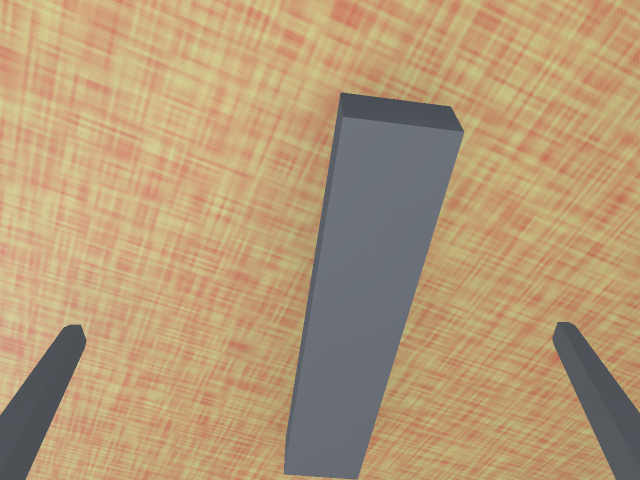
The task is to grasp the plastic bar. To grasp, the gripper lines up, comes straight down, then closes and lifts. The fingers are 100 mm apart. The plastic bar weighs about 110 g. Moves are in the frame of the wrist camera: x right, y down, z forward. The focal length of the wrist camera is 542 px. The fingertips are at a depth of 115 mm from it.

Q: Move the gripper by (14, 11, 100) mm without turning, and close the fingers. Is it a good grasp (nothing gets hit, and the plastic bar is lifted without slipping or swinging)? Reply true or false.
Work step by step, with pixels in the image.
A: Open fingertips: (229, 317) and (481, 316)
Their height above the table: 5 mm
Way in: clear.
The fingers overlap it by 14 mm from their tips.
Width at the pads: 35 mm
Once gripped, the pads press on it about 5° from head-on.
Weight: about 110 g
Center of mass: (350, 326), 0 mm horizontally from the middle of where it's gripped
The pads can hold that.
Answer: true

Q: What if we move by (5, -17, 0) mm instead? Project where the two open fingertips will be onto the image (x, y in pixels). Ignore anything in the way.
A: (107, 250) and (578, 248)

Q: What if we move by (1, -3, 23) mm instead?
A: (127, 306) and (520, 304)

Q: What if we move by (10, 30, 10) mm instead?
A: (147, 457) and (581, 454)
